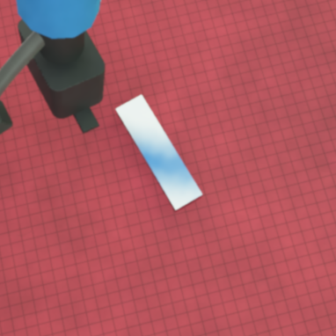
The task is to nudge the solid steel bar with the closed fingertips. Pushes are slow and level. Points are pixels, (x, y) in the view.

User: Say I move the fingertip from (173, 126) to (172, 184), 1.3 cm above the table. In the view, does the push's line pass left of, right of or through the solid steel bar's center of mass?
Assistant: Right of it

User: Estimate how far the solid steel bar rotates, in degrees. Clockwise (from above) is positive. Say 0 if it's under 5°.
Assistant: 16
